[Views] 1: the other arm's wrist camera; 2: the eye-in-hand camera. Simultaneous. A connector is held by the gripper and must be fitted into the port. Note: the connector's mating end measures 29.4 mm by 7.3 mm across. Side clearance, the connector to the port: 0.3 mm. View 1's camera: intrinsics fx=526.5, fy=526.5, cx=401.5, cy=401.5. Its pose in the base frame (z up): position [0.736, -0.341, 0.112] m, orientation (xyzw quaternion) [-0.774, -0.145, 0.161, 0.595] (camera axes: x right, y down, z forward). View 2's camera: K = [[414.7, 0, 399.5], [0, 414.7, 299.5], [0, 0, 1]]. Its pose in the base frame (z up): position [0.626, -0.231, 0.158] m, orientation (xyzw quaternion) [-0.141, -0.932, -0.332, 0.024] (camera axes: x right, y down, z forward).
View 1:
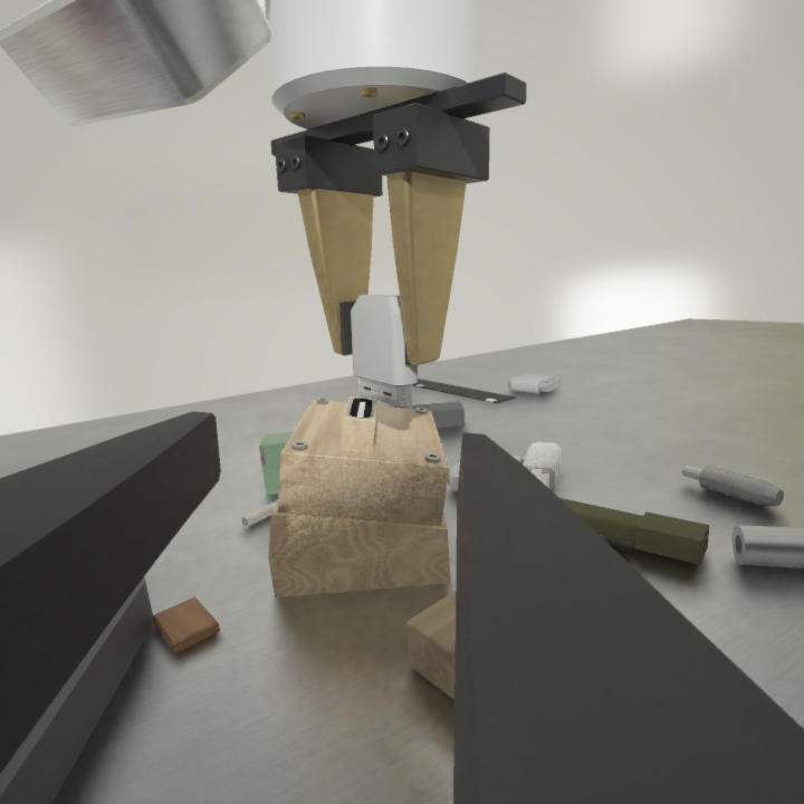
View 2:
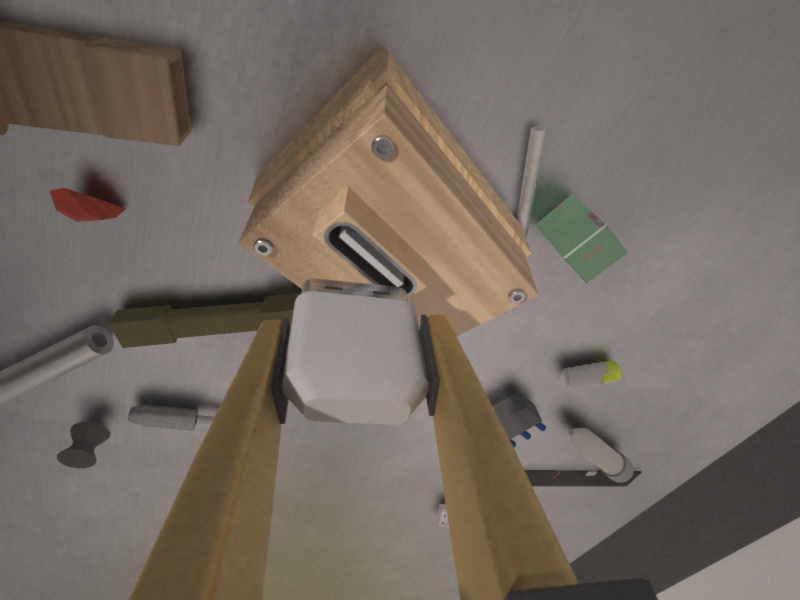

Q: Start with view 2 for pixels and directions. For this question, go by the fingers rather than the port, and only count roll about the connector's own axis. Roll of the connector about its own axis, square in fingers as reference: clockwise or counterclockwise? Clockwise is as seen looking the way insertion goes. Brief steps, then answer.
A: Across its leading end, its midline runs from [302, 287] to [406, 297]
Square in the fingers, that would run from [303, 293] to [407, 291]
So it's rolled about 9° clockwise
So: clockwise

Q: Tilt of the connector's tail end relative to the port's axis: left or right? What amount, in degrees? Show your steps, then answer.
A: Leading end at [355, 292]
30 mm back along its center line: [357, 375]
If it were straight, that would be at [346, 383]
The difference has a component of 10.4 px right
At about 4.41 px/mm, that's 10.4 / 4.41 = 2.4 mm
Its tail end leans asin(2.4 / 30) = 5° that way, so its leading end points left
So: right, 5 degrees

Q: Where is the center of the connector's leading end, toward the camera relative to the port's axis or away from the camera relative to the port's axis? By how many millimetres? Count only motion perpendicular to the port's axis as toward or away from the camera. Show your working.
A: View 2: leading end at [355, 292], port at [373, 263]
View 1: leading end at [384, 398], port at [361, 407]
Let g be the gap along the axis, d the offset away from view 2's camera, and s the offset to the right in view 2
s ≈ -4.0 mm
In view 2 it looks 8.5 mm out along the axis: 0.64 g + 0.77 d + 0.02 s = 8.5
In view 1 it looks 4.1 mm out along the axis: 0.97 g + 0.17 d + 0.19 s = 4.1
Solving: g = 3.6 mm, d = 8.2 mm
So: away, 8.2 mm

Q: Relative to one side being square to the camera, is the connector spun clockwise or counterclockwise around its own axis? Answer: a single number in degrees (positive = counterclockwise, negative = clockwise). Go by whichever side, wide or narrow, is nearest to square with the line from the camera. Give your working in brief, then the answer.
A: Across its leading end, its midline runs from [302, 287] to [406, 297]
Square to the camera, that would run from [303, 293] to [407, 291]
So it's rolled about 9° clockwise
So: -9

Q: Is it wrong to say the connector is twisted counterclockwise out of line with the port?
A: No

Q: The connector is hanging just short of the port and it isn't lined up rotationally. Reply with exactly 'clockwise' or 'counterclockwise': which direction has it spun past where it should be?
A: counterclockwise

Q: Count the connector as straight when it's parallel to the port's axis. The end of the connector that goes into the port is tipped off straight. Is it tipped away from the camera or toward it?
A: away

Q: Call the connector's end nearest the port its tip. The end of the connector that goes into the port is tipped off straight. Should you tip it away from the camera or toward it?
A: toward

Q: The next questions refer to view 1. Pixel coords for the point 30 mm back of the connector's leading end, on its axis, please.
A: [382, 321]

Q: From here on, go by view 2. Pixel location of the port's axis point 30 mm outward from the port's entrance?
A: [367, 350]

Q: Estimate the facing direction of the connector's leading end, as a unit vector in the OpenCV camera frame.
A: [-0.09, -0.64, 0.76]

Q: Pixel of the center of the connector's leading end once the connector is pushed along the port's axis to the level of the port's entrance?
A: [356, 283]

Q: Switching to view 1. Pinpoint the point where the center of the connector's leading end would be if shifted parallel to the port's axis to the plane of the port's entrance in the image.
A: [384, 407]

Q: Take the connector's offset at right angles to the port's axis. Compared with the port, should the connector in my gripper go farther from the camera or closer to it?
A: It should go closer to the camera.

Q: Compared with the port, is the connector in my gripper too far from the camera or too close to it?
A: It's too far from the camera.
